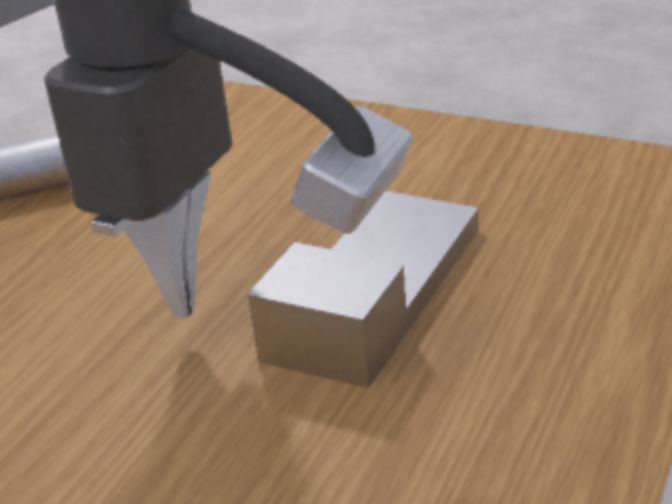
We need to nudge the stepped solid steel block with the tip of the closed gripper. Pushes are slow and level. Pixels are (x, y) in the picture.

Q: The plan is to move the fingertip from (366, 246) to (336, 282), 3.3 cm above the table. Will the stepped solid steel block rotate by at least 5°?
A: No
